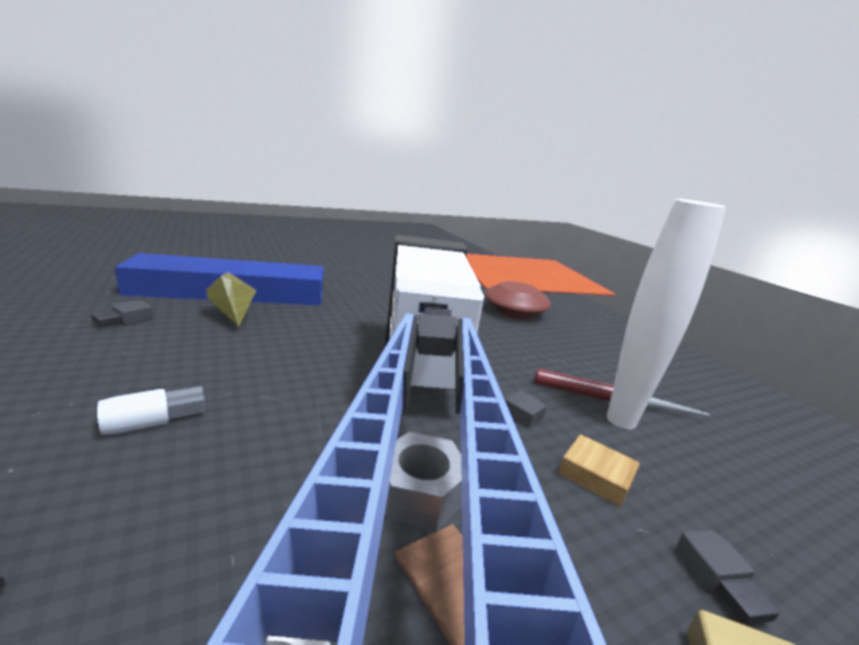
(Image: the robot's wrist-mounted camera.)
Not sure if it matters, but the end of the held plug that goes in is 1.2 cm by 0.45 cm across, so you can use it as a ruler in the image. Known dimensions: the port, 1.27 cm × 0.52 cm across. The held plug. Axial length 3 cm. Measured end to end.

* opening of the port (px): [433, 308]
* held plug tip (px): [438, 312]
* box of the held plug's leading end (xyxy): [424, 307, 451, 318]
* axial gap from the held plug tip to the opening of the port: 2.7 mm
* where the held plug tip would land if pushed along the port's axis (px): [437, 310]

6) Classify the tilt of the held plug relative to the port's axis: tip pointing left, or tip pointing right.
right

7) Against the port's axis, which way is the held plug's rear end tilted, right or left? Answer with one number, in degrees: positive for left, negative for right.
7

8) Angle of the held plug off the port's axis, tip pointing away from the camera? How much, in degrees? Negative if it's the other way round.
-4

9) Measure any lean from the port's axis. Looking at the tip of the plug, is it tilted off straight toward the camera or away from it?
Toward
